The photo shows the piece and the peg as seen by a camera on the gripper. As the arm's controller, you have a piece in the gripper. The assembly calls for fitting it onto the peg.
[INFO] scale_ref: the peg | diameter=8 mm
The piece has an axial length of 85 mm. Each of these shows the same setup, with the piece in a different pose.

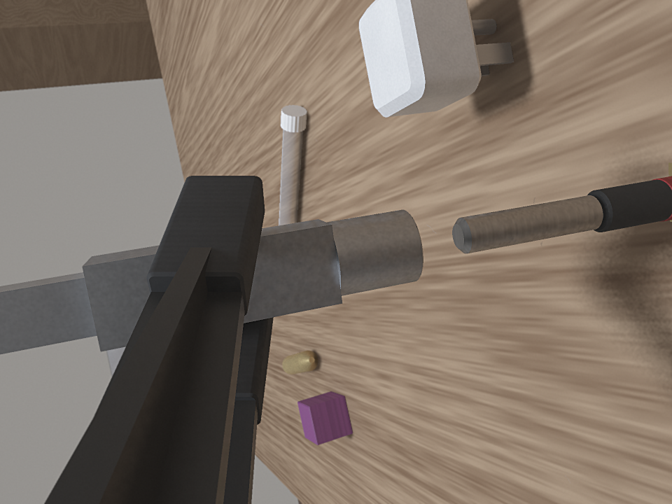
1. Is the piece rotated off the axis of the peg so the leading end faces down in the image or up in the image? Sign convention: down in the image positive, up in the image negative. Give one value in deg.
0
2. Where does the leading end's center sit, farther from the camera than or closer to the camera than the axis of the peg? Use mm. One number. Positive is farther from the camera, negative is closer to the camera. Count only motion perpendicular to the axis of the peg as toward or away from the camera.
0.0
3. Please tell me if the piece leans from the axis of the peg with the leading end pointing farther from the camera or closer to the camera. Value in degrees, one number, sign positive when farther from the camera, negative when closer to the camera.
0
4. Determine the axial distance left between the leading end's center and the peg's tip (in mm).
11.4 mm

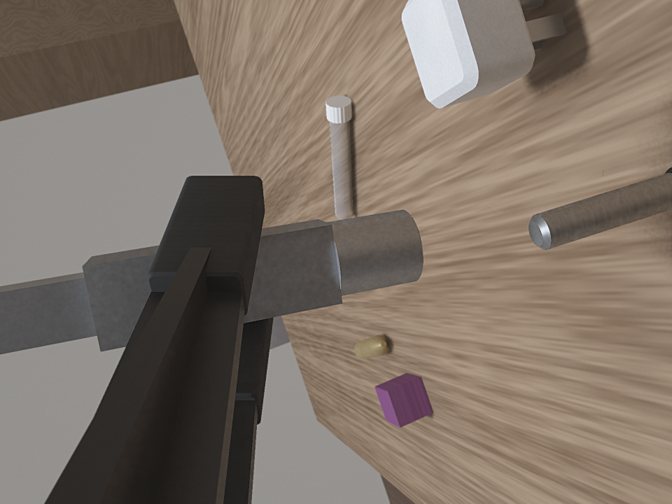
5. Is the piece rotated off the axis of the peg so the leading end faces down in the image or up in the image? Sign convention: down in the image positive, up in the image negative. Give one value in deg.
6
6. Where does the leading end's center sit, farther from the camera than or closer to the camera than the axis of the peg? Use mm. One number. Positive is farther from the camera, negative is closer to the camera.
2.3
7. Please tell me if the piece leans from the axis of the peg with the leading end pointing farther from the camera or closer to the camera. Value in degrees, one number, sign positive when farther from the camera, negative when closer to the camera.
6
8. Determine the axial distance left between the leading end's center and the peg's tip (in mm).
26.5 mm

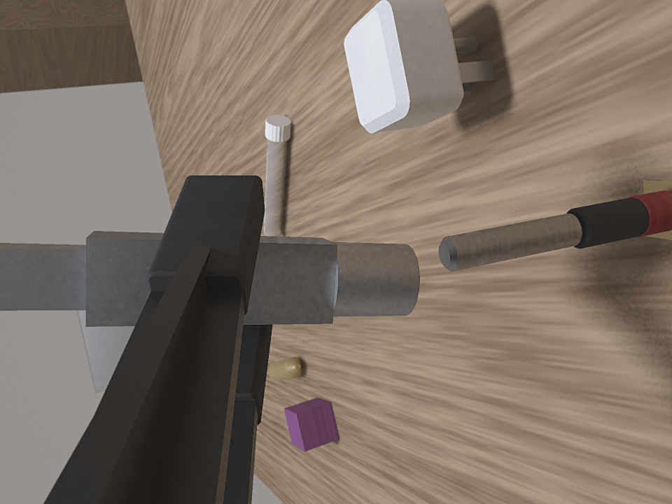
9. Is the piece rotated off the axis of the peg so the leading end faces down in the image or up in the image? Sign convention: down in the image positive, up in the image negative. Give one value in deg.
11
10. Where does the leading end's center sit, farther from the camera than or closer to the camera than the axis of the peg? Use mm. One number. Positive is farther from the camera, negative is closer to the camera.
-2.2
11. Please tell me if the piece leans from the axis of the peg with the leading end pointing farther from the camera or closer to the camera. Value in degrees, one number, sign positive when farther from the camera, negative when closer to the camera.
2
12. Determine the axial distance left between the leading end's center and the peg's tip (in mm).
11.1 mm

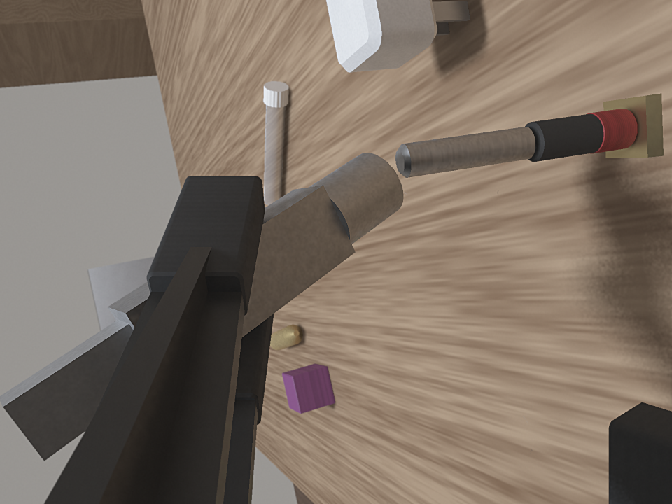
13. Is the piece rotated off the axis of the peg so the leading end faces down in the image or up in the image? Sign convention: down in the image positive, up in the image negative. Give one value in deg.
-20
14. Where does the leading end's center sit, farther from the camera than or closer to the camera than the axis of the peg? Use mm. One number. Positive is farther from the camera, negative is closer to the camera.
-1.8
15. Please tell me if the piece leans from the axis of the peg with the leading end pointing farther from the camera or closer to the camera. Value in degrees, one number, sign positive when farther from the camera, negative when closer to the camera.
21
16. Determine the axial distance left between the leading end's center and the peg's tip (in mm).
6.5 mm

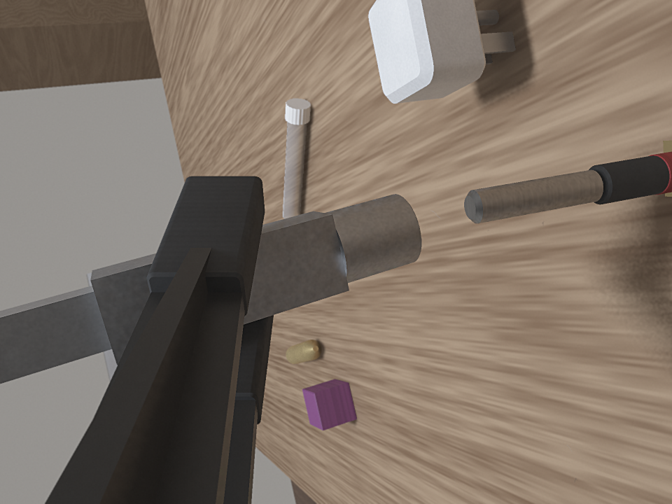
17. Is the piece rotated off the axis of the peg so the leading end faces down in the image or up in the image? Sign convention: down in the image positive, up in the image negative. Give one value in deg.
-5
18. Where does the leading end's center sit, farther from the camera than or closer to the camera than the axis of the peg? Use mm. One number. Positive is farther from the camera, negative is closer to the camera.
-4.7
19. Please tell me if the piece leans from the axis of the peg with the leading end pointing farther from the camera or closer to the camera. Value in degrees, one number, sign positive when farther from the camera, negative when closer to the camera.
5
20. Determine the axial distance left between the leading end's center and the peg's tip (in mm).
18.7 mm

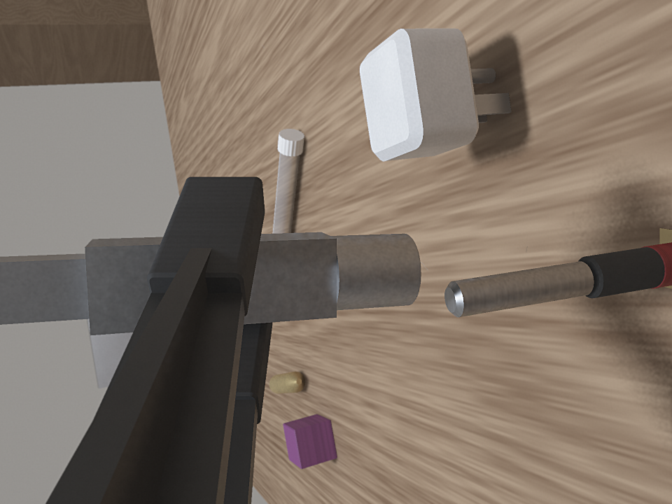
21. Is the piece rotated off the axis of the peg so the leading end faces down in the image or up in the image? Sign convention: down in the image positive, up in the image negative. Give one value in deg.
5
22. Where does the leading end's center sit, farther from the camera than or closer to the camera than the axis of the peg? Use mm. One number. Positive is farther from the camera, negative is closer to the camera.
0.0
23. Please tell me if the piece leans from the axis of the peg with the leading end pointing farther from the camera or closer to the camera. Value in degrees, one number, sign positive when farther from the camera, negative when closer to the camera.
2
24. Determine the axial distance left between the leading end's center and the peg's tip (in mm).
8.7 mm

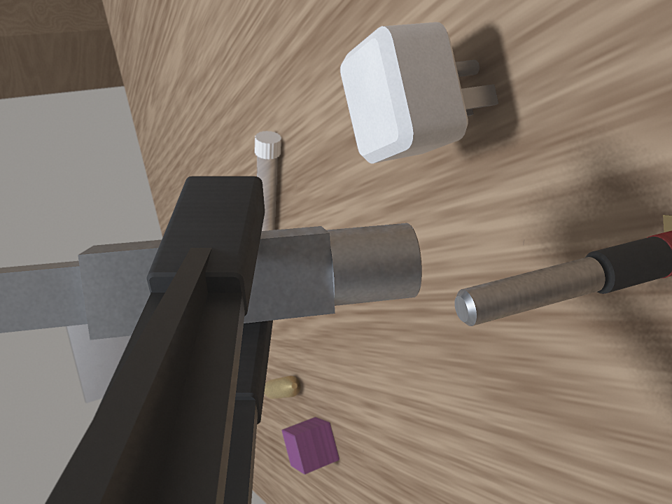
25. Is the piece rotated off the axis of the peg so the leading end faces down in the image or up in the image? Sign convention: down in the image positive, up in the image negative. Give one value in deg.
8
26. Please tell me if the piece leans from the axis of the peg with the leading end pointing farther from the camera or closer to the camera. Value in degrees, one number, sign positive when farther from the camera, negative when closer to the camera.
-7
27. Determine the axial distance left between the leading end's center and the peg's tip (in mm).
8.3 mm

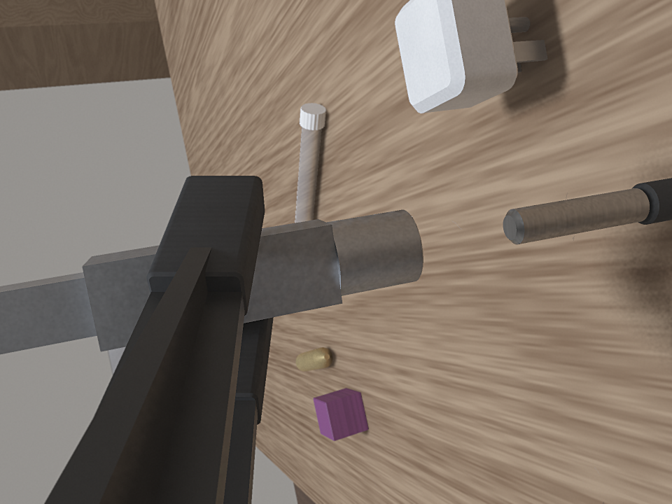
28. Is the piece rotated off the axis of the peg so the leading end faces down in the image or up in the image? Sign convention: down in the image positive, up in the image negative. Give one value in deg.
0
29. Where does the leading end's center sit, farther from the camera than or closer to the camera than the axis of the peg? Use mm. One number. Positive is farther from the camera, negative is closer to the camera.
0.0
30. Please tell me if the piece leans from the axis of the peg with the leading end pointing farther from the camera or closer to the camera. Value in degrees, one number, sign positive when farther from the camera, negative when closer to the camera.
0
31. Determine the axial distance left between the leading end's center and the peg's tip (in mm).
23.9 mm
